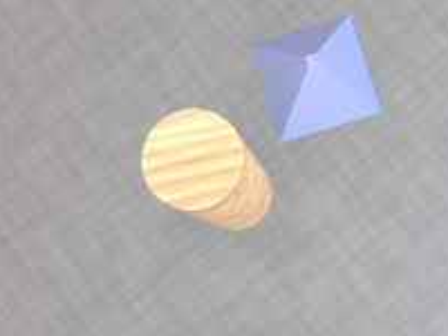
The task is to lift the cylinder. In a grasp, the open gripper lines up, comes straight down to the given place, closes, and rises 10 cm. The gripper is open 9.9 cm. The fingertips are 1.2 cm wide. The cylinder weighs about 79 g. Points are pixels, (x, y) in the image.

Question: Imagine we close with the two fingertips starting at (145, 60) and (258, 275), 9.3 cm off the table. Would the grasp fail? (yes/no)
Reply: no
